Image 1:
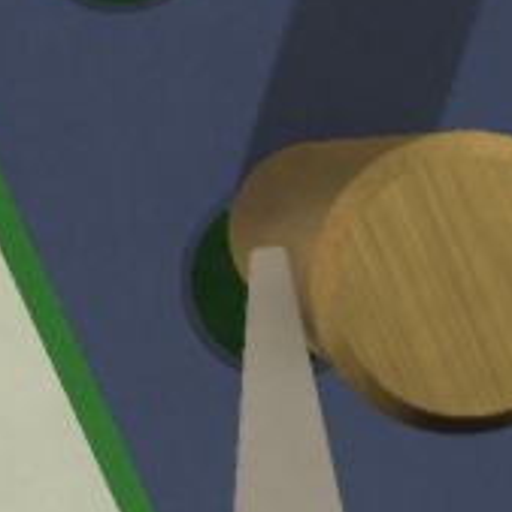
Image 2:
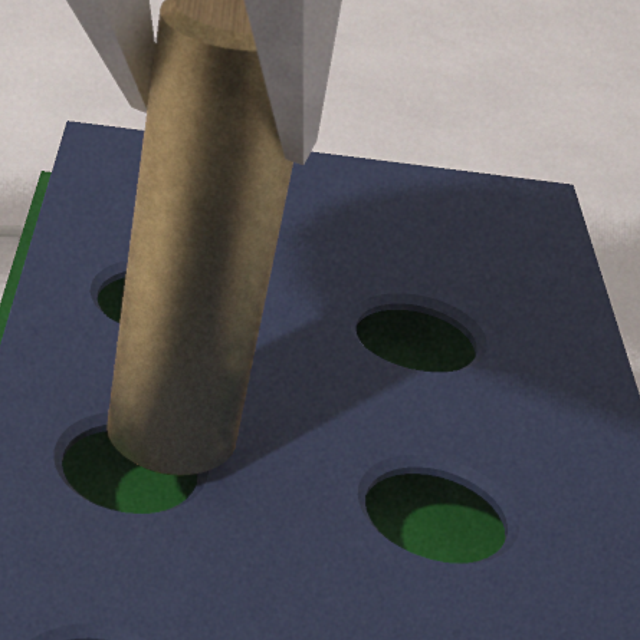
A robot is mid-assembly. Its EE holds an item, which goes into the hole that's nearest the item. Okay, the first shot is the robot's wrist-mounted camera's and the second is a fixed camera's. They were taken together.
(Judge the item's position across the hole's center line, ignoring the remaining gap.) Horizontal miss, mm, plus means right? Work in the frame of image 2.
7.0 mm
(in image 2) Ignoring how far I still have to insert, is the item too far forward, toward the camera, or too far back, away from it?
It's too far back.
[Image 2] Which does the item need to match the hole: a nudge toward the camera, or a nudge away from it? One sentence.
It needs a nudge toward the camera.
